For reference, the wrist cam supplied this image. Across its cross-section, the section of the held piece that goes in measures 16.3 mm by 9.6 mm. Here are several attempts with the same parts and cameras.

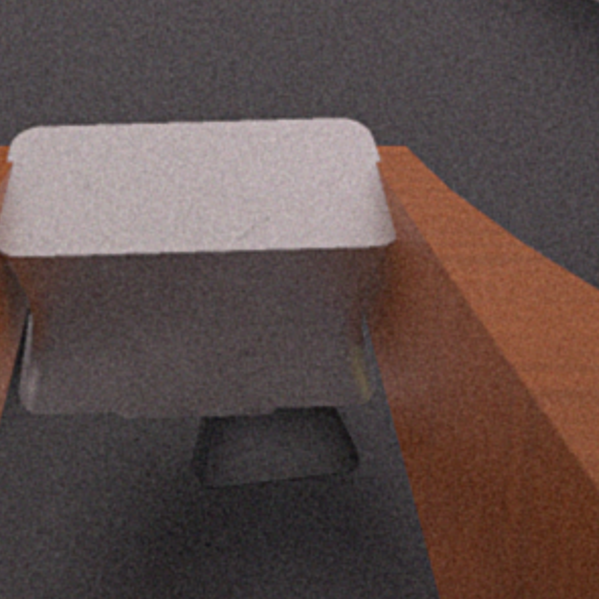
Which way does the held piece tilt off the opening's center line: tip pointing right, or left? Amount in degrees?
9° left
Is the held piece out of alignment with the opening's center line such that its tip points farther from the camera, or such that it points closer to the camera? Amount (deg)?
0°
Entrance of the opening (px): (271, 424)
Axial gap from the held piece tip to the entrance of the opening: 11.8 mm

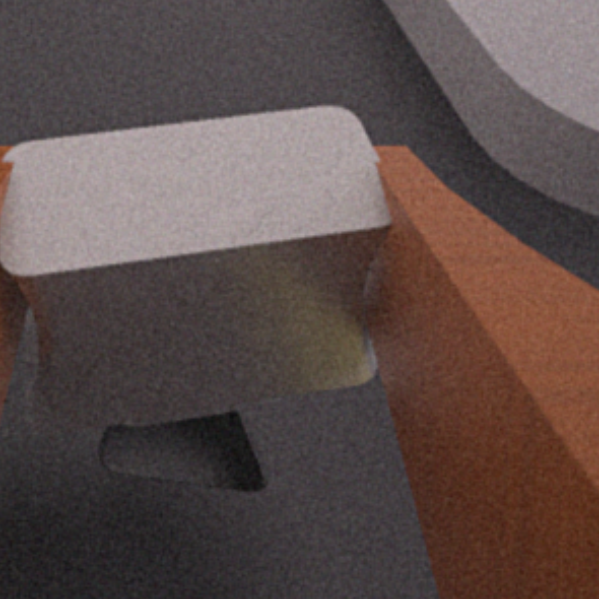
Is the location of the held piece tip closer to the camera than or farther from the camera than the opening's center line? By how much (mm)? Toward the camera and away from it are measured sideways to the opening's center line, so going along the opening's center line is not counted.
1.7 mm closer
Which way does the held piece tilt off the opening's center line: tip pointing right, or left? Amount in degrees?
11° right
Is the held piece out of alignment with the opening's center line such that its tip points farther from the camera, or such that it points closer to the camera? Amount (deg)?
11° farther
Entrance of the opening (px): (183, 429)
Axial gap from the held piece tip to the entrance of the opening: 10.3 mm

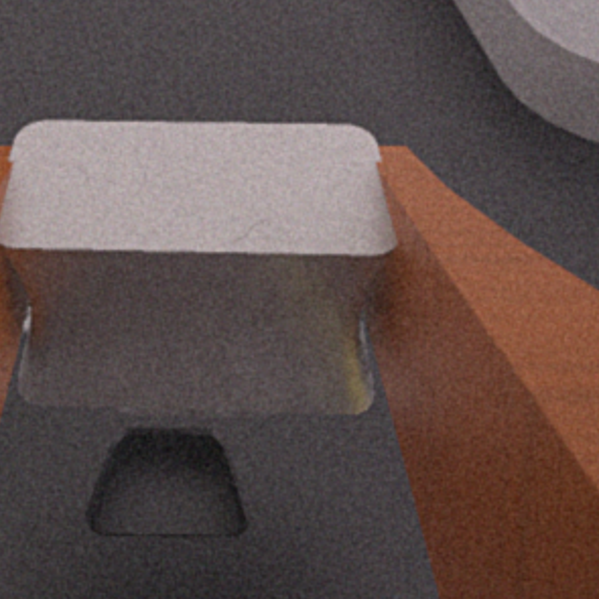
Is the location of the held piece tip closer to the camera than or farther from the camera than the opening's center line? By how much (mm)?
0.7 mm closer
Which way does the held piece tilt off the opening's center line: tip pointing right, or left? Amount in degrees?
0°
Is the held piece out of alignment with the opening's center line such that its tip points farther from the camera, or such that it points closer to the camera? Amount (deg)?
0°
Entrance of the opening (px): (168, 479)
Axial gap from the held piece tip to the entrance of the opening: 20.8 mm

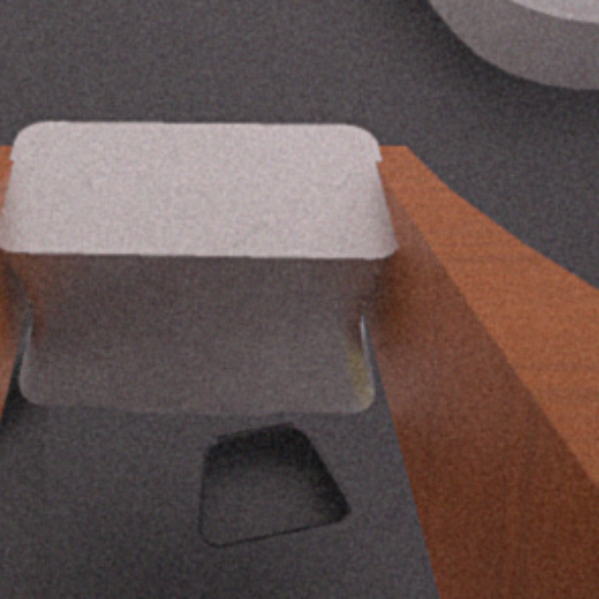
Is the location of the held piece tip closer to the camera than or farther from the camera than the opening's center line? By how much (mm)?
2.1 mm closer
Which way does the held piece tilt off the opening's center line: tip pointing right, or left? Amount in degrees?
1° right
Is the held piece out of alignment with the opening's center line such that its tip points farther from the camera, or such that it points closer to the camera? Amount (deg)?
2° closer
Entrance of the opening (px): (266, 479)
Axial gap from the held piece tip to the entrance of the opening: 25.0 mm

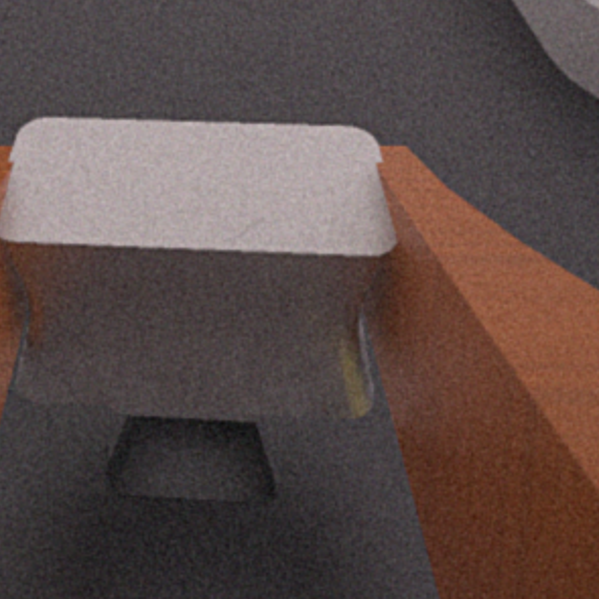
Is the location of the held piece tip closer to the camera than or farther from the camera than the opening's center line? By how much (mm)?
0.5 mm farther
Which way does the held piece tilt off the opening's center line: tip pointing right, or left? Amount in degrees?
0°
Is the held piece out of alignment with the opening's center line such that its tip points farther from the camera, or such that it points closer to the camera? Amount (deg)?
0°
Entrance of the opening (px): (193, 442)
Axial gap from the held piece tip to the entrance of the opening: 10.9 mm

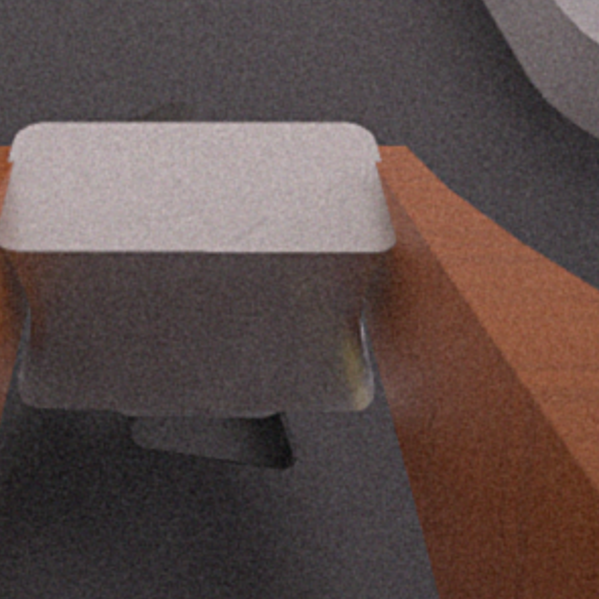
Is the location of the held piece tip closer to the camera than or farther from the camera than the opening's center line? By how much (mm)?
2.3 mm closer
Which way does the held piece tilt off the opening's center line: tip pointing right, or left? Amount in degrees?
10° right
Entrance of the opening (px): (212, 403)
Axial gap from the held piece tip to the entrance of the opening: 7.1 mm

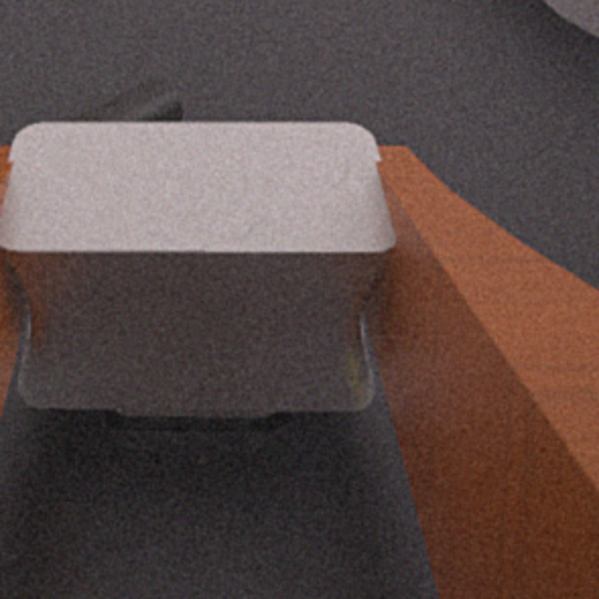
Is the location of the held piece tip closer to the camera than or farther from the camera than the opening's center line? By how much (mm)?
0.0 mm
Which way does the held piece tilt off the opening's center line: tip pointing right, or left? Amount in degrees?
0°
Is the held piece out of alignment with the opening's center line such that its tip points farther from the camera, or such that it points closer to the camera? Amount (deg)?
0°
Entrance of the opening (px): (195, 373)
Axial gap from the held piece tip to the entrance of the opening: 0.2 mm
